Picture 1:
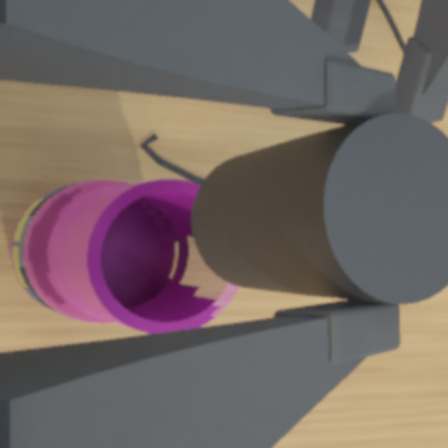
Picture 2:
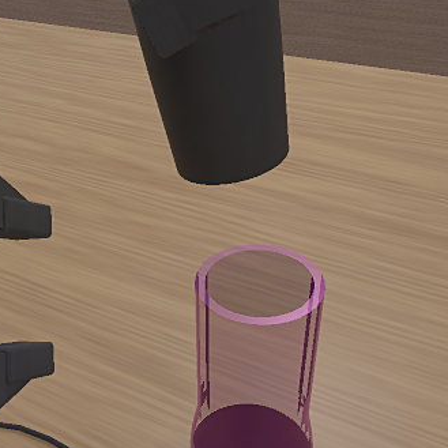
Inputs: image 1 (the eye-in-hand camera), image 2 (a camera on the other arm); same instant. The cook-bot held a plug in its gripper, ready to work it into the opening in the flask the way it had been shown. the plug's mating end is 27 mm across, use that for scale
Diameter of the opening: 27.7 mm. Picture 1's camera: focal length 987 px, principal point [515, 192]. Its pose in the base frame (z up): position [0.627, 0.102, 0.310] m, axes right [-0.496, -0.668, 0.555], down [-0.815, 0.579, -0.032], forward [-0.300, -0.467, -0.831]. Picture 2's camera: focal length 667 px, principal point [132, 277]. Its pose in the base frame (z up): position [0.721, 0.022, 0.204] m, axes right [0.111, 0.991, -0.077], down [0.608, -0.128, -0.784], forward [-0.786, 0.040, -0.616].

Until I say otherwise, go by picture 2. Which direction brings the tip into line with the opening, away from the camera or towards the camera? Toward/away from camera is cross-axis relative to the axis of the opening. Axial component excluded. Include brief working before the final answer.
Picture 2: tip at [231, 156], opening at [259, 281]
Picture 1: tip at [255, 221], opening at [170, 256]
Let g be the gap along the axis, d the offset away from picture 2's camera, and s the offset to the right in picture 2
s ≈ -7.4 mm
In picture 2 it looks 26.9 mm out along the axis: 0.78 g + 0.62 d + 0.02 s = 26.9
In picture 1 it looks -7.7 mm across the axis (down is positive): 0.89 d + 0.46 s = -7.7
Solving: g = 38.5 mm, d = -4.8 mm
=> Away

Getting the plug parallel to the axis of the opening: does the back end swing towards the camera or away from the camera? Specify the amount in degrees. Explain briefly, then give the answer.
If it were straight, the plug would be seen about 62° from end-on
It's seen about 64° from end-on
Its back end leans 64 - 62 = 2° away from the camera, so its tip points towards the camera
=> 2 degrees towards

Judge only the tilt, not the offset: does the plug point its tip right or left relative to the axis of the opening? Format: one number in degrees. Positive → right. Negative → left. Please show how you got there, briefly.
Tip at [231, 156]
20 mm back along its center line: [215, 67]
If it were straight, that would be at [233, 66]
The difference has a component of 17.8 px left
At about 5.03 px/mm, that's 17.8 / 5.03 = 3.5 mm
Its back end leans asin(3.5 / 20) = 10° that way, so its tip points right
=> 10
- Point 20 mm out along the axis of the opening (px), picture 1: [197, 258]
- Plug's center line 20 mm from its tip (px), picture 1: [315, 216]
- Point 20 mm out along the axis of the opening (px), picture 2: [262, 216]
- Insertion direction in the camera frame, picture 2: [0.08, 0.78, 0.62]
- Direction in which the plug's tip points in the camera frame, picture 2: [0.25, 0.80, 0.55]
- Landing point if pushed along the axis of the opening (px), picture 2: [229, 292]
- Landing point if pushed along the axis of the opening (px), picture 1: [195, 222]

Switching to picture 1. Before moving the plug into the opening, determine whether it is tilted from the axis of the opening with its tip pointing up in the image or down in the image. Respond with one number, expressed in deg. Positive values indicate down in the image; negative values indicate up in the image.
2

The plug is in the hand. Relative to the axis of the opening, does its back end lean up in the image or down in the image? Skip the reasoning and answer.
Up
